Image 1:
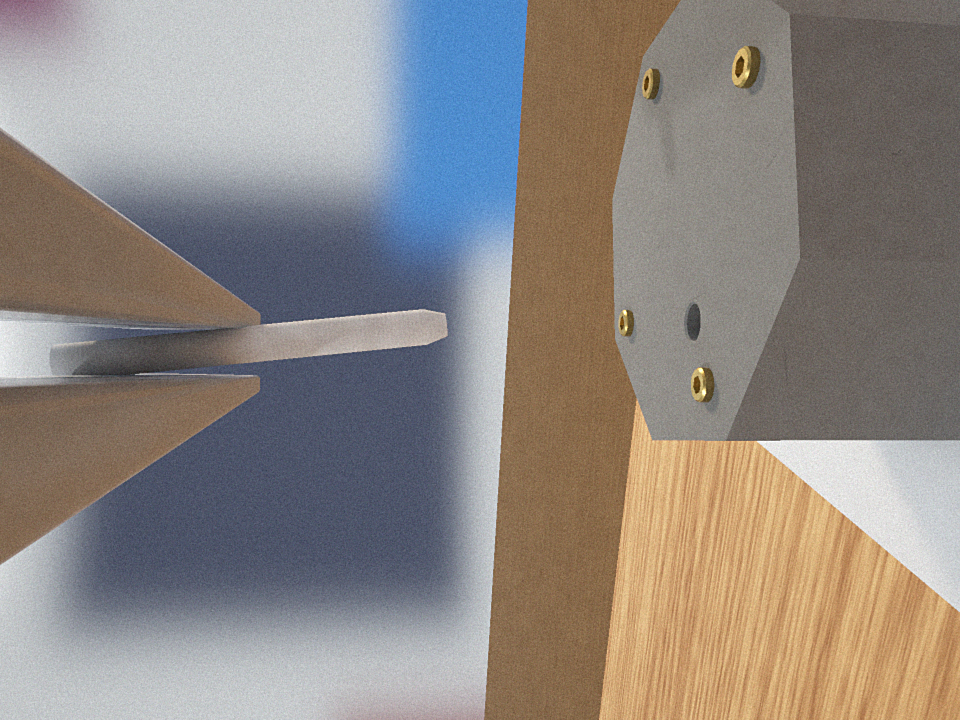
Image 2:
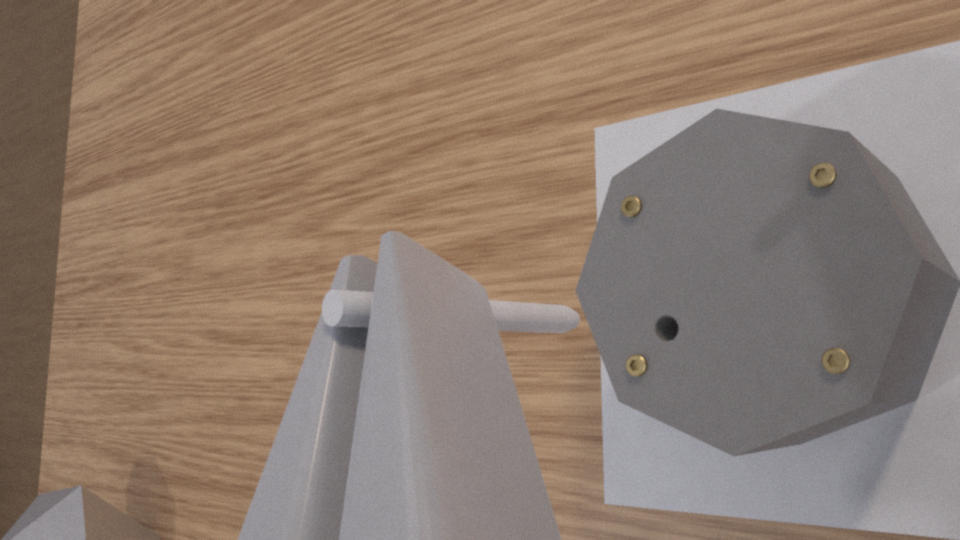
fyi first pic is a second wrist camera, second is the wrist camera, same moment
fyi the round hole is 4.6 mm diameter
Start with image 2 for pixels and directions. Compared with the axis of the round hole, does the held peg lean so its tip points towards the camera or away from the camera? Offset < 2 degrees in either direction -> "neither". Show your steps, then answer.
If it were straight, the held peg would be seen about 33° from end-on
It's seen about 39° from end-on
Its tail end leans 39 - 33 = 6° away from the camera, so its tip points towards the camera
Answer: Towards

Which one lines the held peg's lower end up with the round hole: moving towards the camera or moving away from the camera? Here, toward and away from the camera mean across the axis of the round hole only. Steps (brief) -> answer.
Image 2: tip at [572, 319], round hole at [666, 328]
Image 1: tip at [446, 324], round hole at [692, 322]
Let g be the gap along the axis, d the offset away from image 2's camera, and s the offset downward in image 2
s ≈ 0.4 mm
In image 2 it looks 14.1 mm out along the axis: 0.44 g + 0.9 d = 14.1
In image 1 it looks 28.4 mm out along the axis: 0.92 g + 0.15 d - 0.35 s = 28.4
Solving: g = 30.9 mm, d = 0.5 mm
Answer: Towards
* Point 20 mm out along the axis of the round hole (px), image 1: [534, 319]
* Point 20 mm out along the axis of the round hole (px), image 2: [611, 321]
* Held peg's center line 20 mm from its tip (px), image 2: [480, 315]
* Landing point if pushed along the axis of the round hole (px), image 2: [662, 330]
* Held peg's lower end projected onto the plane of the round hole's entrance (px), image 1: [692, 329]
